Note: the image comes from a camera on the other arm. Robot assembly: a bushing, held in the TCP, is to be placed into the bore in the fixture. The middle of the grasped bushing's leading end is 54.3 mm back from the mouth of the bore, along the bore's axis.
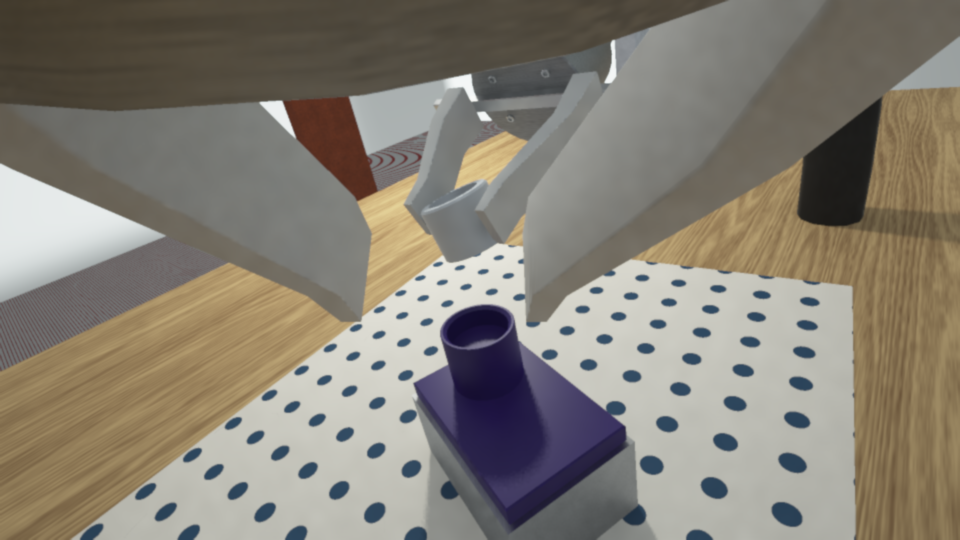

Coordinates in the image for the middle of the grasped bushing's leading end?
(477, 244)
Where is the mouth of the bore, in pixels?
(476, 325)
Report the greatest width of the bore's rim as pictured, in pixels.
63 px
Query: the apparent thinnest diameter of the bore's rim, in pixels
36 px
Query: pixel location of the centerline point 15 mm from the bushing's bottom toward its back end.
(464, 218)
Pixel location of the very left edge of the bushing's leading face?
(445, 260)
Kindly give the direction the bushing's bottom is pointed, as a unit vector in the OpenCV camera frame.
[0.44, 0.85, 0.28]
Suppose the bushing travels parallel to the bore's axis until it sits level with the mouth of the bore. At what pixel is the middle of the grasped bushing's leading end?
(496, 330)
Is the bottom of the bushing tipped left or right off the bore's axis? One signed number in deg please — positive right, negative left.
14
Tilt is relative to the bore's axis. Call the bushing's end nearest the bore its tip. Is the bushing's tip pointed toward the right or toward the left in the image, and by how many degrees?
Toward the right, 14°
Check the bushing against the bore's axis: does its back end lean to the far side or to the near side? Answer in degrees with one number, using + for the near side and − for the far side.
-10
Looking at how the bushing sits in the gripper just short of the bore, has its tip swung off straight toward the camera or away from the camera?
Its tip has swung 10° toward the camera.
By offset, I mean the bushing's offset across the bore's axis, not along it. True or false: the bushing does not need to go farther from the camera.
False
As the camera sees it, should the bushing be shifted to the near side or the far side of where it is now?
the far side
